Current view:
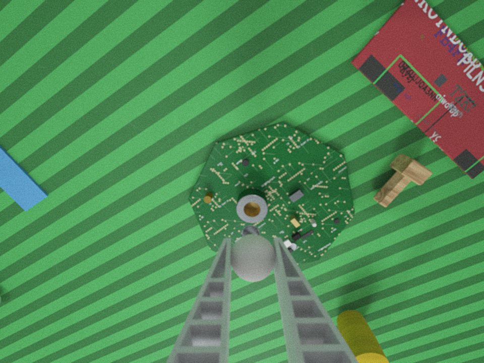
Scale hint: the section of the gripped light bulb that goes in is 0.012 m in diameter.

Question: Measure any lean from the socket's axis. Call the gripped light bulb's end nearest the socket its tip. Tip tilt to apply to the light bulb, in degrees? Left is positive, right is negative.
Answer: -3°
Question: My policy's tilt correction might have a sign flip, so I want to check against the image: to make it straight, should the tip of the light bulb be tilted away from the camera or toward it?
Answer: The tip should be tilted toward the camera.
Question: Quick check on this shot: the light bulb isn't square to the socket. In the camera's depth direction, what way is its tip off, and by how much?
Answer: Away from the camera, 4°
